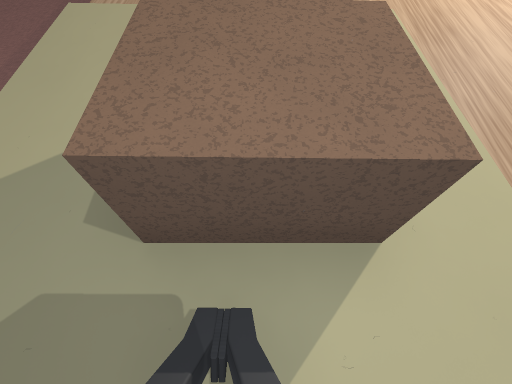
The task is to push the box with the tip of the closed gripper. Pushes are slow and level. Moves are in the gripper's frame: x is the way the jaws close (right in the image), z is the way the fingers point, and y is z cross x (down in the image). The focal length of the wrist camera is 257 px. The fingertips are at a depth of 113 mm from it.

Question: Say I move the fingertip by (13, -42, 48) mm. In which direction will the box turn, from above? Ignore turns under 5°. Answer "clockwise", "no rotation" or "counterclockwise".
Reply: no rotation

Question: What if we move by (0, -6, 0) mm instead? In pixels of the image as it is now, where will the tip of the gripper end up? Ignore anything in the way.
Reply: (224, 306)

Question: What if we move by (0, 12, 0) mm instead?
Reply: (224, 340)
